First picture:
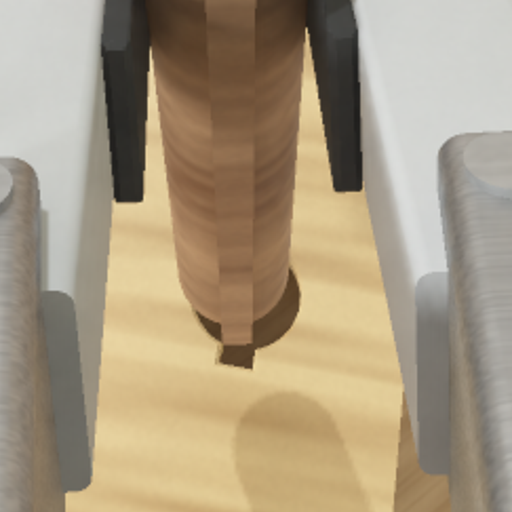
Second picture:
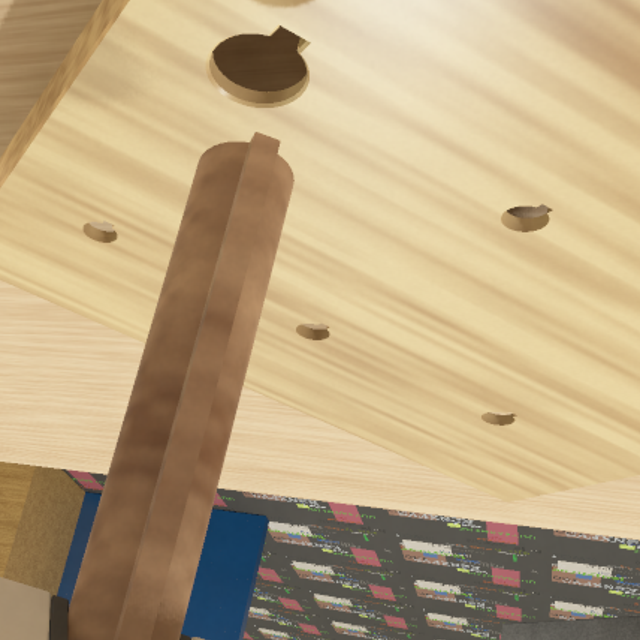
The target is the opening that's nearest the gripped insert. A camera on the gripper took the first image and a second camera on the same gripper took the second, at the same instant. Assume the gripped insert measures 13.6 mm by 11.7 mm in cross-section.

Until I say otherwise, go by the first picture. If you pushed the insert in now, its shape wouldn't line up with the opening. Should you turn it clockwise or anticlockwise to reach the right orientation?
Turn it clockwise.
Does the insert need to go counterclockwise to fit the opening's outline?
No
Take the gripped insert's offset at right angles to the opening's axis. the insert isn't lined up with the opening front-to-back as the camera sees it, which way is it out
forward, toward the camera
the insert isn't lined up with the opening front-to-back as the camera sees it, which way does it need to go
back, away from the camera
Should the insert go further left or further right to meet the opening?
right
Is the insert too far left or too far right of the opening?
left
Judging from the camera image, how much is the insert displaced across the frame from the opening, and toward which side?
1 mm toward the left
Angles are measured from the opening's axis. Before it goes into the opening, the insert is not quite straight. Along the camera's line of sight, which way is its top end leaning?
Toward the camera
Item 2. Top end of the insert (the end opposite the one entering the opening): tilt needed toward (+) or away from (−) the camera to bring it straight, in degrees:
-3°
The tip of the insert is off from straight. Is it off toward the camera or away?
away
